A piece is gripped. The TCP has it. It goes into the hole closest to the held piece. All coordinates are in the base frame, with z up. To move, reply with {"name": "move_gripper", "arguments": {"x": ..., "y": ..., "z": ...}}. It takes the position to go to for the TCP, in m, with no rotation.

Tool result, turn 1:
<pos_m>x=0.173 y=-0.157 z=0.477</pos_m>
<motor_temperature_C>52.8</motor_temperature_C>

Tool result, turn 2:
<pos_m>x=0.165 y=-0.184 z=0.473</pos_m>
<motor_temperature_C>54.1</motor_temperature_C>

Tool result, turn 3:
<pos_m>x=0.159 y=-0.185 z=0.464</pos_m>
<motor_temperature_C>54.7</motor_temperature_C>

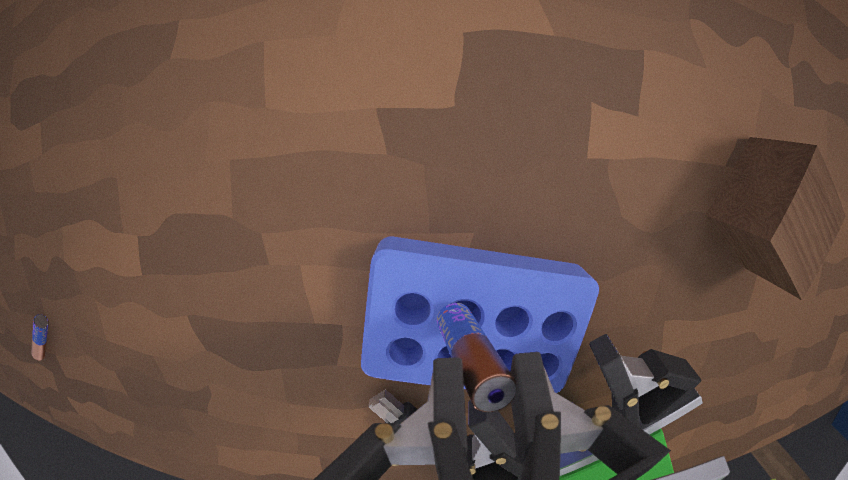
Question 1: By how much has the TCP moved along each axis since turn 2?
x=-0.006 y=-0.001 z=-0.009
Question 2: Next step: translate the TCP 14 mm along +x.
{"name": "move_gripper", "arguments": {"x": 0.173, "y": -0.185, "z": 0.464}}
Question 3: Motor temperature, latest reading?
54.7 C
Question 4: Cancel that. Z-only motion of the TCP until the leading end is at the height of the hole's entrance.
{"name": "move_gripper", "arguments": {"x": 0.159, "y": -0.185, "z": 0.461}}
